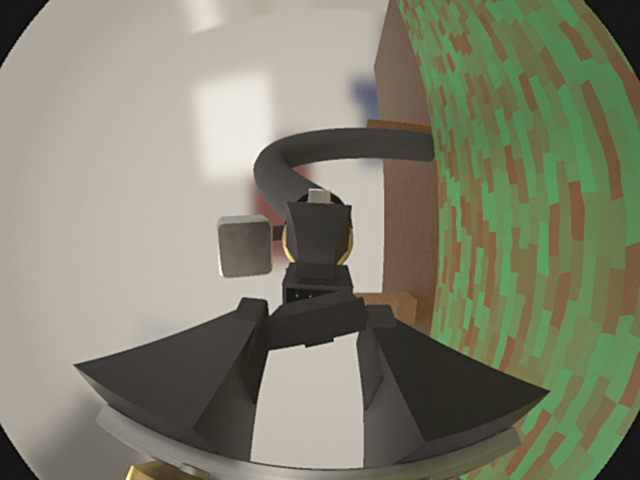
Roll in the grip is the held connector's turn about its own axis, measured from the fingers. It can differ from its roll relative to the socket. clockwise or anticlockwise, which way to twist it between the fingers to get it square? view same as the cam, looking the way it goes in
clockwise

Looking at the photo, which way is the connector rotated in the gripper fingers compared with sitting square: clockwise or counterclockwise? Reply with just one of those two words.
counterclockwise

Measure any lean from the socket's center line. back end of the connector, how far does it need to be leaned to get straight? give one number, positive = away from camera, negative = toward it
+21°

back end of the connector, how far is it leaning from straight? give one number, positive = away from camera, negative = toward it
-21°

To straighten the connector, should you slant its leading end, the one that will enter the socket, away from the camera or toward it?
toward

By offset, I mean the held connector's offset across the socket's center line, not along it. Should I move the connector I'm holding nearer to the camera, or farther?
I should move it farther.

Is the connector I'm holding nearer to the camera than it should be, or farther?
It's nearer than it should be.

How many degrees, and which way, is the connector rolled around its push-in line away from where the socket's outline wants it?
17° counterclockwise.
